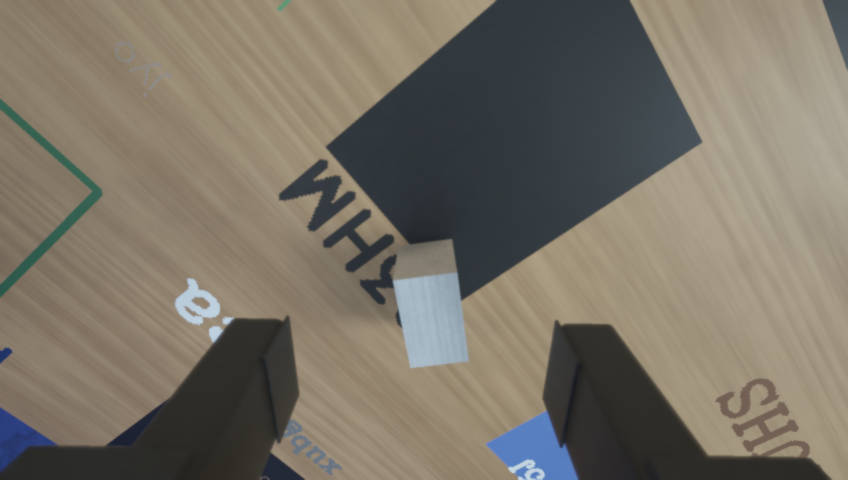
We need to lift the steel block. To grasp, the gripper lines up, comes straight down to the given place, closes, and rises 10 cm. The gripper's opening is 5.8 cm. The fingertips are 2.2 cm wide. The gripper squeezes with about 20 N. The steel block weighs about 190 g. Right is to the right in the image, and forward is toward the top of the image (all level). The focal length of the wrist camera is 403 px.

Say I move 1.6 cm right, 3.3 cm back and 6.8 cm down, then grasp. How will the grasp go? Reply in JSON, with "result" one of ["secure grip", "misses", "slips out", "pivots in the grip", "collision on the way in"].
{"result": "secure grip"}
